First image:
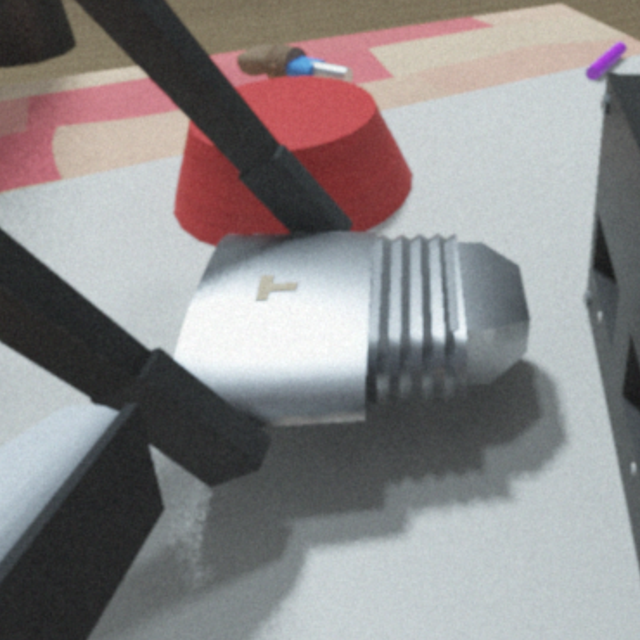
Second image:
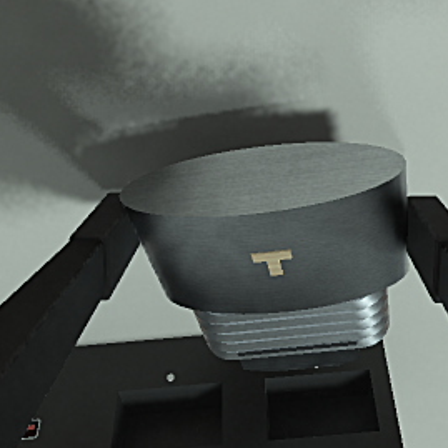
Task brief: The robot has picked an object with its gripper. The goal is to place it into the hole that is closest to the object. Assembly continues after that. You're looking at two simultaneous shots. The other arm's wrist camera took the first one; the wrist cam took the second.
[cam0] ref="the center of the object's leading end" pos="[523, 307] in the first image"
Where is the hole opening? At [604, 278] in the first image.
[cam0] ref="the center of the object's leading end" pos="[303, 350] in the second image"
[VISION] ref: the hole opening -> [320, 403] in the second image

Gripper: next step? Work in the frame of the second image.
Swing the object's back end 5° right and 3° away from the camera, pivoting on its tip. Turn it 2° counterclockwise, as seen from its back end. Move the object 3.6 mm right and 5.5 mm toward the camera. Then slide it straight in.

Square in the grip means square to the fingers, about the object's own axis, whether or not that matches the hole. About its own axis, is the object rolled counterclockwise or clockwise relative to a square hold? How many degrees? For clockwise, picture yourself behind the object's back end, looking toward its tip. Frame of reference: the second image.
counterclockwise, 2°
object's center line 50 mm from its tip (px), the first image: [302, 316]
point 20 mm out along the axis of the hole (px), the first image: [520, 279]
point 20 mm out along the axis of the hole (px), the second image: [318, 367]
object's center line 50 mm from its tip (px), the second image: [275, 240]
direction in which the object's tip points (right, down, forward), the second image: [0.15, 0.71, 0.68]
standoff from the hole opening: 19.4 mm
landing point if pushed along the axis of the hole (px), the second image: [306, 385]
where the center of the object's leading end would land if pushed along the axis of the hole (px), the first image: [604, 306]
